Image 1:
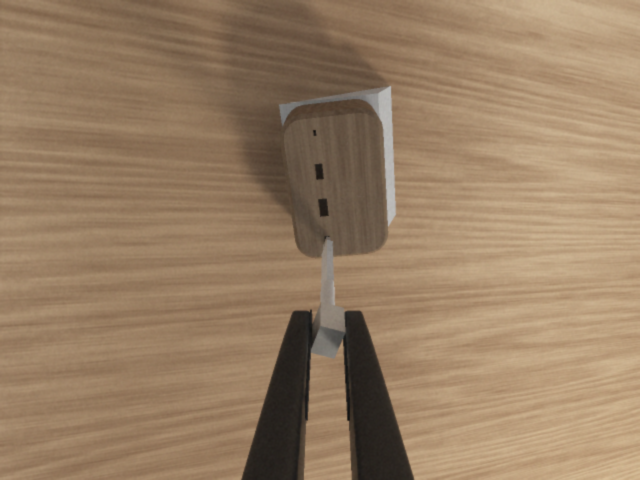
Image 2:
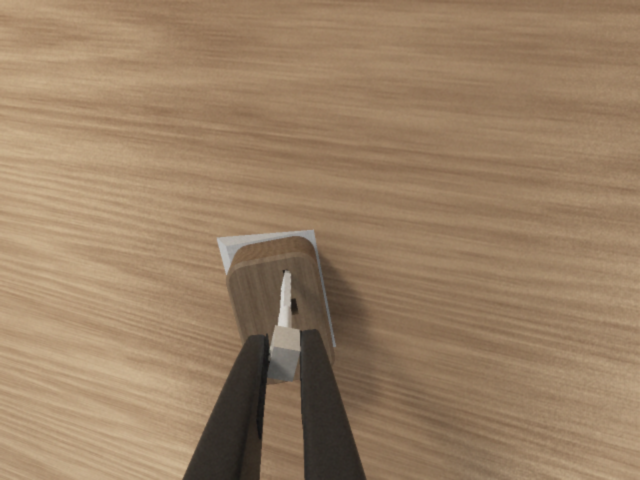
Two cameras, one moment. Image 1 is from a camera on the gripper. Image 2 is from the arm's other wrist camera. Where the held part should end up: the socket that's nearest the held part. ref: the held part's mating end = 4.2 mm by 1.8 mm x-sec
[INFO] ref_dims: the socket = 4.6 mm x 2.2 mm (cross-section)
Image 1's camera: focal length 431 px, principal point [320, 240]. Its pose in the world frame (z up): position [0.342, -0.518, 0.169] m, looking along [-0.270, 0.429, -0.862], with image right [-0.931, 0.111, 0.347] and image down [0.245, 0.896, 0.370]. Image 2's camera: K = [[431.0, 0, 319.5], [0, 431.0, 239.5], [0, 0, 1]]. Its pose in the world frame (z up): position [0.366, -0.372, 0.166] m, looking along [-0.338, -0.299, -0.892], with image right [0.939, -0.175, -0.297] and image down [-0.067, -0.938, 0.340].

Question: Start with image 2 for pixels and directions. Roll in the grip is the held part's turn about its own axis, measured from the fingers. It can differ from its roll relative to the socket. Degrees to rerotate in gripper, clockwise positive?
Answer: -18°
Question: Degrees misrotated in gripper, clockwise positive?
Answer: +18°
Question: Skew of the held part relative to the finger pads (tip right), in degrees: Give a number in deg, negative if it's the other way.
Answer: 0
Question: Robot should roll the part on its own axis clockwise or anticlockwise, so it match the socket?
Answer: anticlockwise
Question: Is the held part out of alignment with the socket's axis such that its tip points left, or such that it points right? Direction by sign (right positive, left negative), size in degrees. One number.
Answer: 0
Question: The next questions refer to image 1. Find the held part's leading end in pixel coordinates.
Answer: [327, 240]
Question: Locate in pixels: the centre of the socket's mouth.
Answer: [327, 240]
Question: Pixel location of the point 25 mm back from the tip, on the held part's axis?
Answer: [327, 269]
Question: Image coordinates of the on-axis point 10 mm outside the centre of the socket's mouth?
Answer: [327, 251]
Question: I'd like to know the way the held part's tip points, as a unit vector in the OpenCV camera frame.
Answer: [0.01, -0.43, 0.90]
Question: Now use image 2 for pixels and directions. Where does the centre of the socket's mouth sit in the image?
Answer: [286, 274]
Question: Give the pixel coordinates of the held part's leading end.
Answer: [286, 275]
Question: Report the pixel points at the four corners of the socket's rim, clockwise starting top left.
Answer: [282, 270], [287, 269], [289, 279], [284, 280]
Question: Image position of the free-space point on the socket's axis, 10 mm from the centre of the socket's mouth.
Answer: [285, 283]
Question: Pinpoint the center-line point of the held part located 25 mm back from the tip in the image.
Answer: [285, 299]
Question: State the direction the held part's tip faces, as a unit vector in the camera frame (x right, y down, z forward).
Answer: [-0.06, -0.29, 0.95]
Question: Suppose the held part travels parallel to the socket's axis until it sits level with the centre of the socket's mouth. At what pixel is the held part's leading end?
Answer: [286, 274]
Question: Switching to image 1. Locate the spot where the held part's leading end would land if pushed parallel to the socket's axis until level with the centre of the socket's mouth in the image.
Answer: [327, 240]
